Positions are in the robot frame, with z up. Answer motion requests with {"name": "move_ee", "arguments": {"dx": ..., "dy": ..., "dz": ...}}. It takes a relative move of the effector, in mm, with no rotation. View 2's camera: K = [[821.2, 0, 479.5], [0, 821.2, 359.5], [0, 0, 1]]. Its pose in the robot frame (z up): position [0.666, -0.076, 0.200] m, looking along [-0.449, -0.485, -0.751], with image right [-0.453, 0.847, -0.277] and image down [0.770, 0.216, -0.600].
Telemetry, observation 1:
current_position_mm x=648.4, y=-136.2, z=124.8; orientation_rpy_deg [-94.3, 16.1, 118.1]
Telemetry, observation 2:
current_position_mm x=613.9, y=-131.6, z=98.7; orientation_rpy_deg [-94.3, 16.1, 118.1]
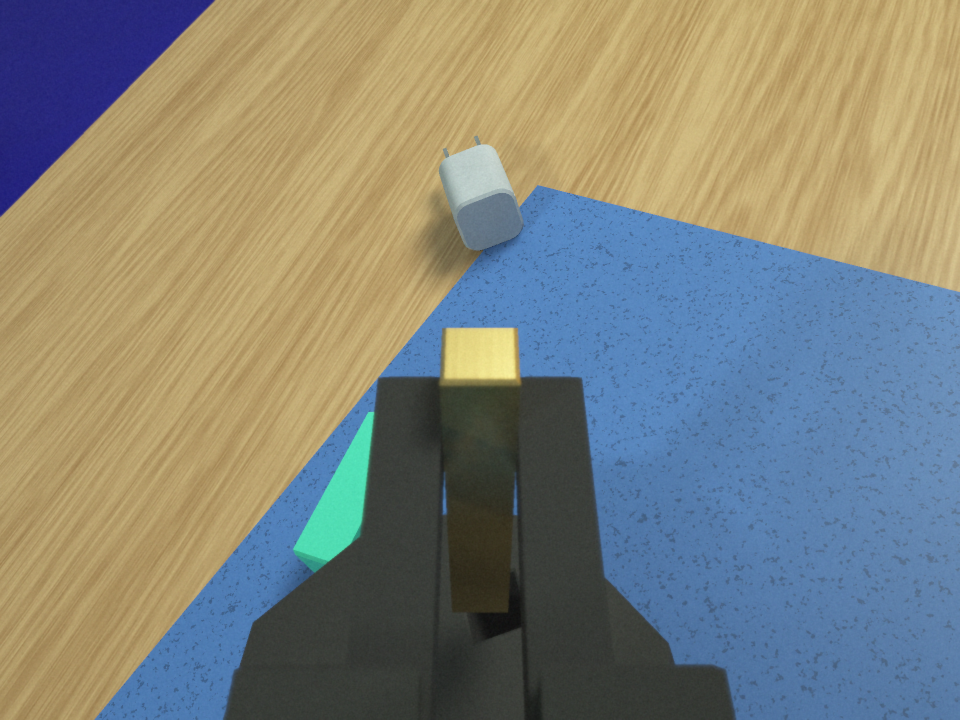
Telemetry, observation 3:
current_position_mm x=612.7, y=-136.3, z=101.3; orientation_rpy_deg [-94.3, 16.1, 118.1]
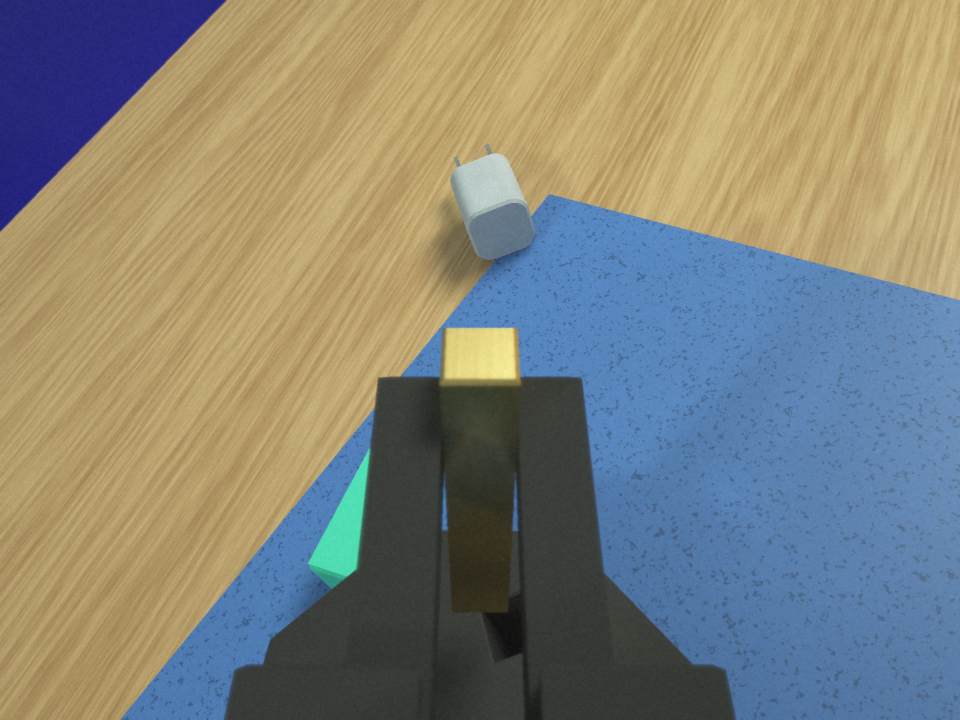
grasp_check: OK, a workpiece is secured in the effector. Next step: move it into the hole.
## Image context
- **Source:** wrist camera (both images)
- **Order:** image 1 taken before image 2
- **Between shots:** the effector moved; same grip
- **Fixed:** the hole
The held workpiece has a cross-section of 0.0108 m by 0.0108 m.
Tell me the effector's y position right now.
-136.3 mm

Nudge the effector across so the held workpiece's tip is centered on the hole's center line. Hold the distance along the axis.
{"name": "move_ee", "arguments": {"dx": 0.1, "dy": 3.1, "dz": 0.0}}
